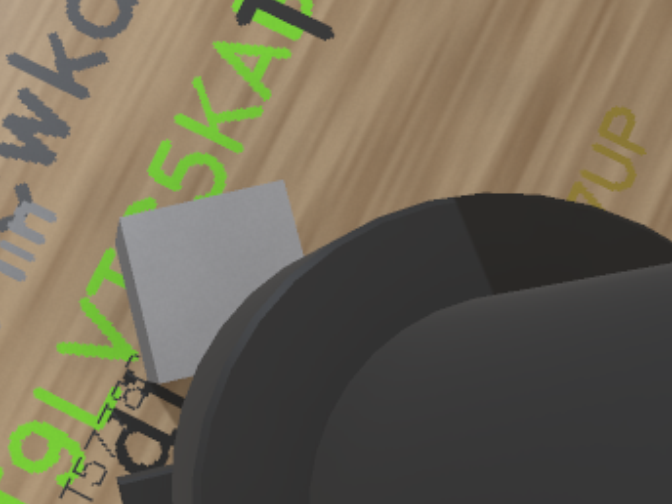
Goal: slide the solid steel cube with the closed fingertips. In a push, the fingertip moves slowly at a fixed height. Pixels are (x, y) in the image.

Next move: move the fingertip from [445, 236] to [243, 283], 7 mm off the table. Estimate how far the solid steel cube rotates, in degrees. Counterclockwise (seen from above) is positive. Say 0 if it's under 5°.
0

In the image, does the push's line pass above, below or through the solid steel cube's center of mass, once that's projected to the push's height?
Through it

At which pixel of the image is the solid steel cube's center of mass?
[210, 288]

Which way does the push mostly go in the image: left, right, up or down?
left
